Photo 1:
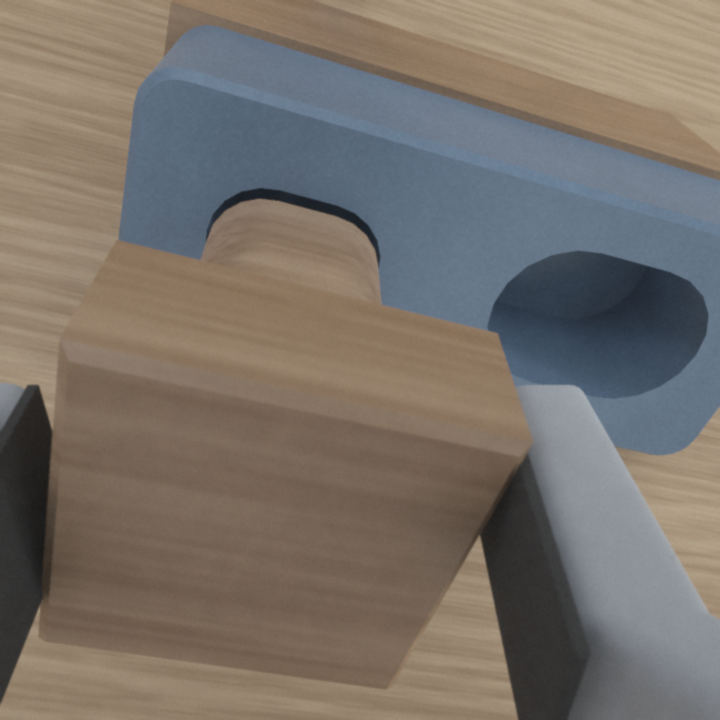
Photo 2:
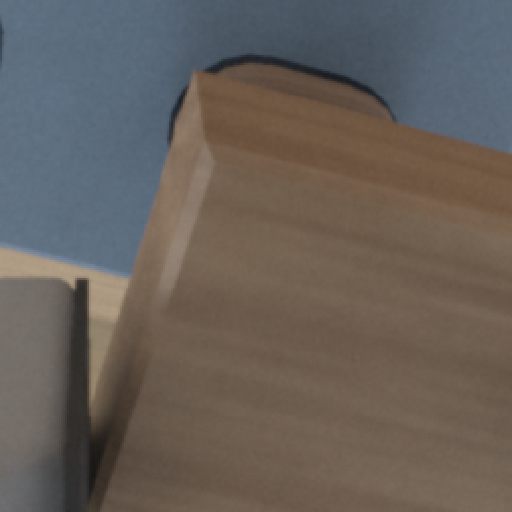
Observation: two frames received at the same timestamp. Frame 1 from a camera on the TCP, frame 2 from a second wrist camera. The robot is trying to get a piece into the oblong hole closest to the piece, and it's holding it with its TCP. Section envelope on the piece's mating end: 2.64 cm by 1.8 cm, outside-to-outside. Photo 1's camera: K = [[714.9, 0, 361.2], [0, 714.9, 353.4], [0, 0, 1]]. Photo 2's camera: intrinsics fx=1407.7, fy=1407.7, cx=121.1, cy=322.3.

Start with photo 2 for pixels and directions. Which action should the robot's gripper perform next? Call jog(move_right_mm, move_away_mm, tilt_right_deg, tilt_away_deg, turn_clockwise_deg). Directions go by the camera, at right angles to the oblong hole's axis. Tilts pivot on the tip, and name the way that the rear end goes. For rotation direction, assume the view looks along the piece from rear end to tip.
jog(-0.1, 0.2, 0, 0, 0)
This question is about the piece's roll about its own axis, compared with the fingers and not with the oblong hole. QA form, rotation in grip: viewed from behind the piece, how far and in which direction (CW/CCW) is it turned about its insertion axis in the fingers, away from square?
15° CW
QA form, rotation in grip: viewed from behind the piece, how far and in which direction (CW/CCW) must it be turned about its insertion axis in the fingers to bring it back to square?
15° CCW
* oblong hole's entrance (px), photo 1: [293, 253]
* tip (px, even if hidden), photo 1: [293, 258]
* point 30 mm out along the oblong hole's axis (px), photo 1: [281, 366]
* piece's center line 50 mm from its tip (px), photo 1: [266, 495]
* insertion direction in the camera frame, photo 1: [-0.03, -0.57, 0.82]
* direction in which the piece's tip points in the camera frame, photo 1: [-0.03, -0.57, 0.82]
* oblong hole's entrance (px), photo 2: [284, 142]
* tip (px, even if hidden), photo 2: [285, 144]
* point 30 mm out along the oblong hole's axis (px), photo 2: [315, 256]
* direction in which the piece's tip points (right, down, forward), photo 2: [0.00, -0.48, 0.88]
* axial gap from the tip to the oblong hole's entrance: 1 mm
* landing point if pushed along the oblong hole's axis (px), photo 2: [284, 140]
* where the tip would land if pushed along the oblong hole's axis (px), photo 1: [293, 254]
